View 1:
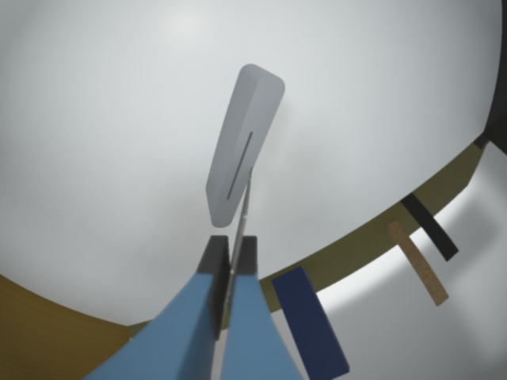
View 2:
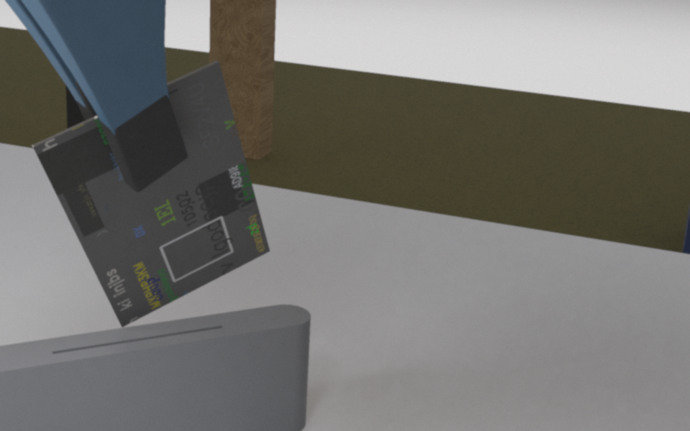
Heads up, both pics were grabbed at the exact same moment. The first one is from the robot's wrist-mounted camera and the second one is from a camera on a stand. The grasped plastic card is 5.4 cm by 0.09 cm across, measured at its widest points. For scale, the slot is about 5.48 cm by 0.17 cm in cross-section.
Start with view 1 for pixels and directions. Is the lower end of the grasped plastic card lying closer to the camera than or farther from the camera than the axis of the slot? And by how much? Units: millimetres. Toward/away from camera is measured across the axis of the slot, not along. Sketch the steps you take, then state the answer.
View 1: tip at [243, 205], slot at [238, 169]
View 2: tip at [197, 288], slot at [140, 339]
Let g be the gap along the axis, d the offset away from view 1's camera, and s the offset to the right in view 1
s ≈ -5.1 mm
In view 1 it looks 24.1 mm out along the axis: 0.62 g + 0.78 d + 0.02 s = 24.1
In view 2 it looks 16.0 mm out along the axis: 0.9 g + 0.33 d + 0.3 s = 16.0
Solving: g = 11.4 mm, d = 21.9 mm
=> 21.9 mm farther
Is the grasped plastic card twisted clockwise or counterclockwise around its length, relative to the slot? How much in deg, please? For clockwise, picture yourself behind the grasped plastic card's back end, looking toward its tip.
3° counterclockwise
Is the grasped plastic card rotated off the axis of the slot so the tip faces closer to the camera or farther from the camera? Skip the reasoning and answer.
farther
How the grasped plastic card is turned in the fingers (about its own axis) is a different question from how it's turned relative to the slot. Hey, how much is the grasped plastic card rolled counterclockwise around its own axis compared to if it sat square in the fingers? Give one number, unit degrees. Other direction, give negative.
-13
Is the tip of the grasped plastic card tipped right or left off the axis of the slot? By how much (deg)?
8° right
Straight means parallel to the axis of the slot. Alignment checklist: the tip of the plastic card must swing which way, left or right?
left
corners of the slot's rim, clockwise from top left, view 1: [250, 132], [252, 133], [228, 199], [226, 199]
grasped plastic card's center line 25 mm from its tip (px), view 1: [240, 219]
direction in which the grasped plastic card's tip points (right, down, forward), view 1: [0.00, -0.27, 0.96]
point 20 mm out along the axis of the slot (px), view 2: [139, 281]
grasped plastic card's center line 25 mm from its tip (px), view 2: [179, 241]
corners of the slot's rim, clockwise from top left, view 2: [54, 351], [219, 326], [221, 328], [55, 353]
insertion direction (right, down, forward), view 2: [-0.05, 0.94, 0.33]
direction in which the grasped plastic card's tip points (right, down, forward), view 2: [0.11, 0.63, 0.77]
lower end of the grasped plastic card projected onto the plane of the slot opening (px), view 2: [196, 320]
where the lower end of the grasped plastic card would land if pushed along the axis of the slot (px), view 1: [239, 194]
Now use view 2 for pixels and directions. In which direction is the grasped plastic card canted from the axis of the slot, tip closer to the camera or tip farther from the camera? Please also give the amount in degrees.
30° farther
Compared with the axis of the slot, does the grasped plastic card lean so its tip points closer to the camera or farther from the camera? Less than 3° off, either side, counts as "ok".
farther
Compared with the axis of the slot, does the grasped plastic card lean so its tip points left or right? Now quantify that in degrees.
13° right
